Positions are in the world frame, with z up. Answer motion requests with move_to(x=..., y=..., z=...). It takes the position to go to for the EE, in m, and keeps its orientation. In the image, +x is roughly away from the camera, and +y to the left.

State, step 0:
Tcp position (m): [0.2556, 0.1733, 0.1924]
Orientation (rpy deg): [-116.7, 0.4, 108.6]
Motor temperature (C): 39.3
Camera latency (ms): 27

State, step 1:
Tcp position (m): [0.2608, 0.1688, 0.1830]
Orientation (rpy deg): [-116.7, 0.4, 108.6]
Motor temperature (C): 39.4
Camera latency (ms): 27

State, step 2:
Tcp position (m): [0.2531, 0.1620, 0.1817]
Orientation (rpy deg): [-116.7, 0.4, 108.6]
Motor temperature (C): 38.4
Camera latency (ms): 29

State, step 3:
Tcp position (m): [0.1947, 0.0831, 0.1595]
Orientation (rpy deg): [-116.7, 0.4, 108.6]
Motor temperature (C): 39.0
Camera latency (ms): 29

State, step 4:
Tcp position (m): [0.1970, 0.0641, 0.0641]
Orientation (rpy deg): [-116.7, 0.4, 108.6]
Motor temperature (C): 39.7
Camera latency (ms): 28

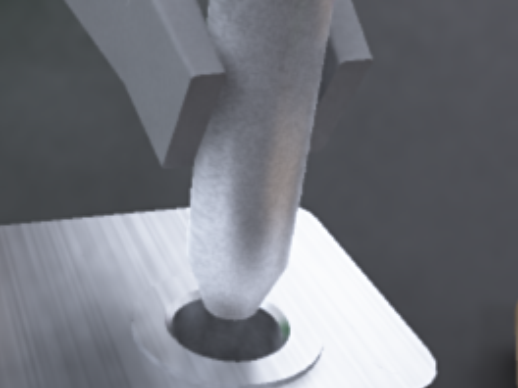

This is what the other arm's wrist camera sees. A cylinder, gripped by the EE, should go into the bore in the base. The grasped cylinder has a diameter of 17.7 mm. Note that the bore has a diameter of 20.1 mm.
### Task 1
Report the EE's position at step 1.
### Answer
[0.2608, 0.1688, 0.1830]
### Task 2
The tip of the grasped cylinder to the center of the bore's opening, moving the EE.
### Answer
move_to(x=0.1964, y=0.0644, z=0.0603)
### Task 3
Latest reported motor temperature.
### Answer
39.7 C
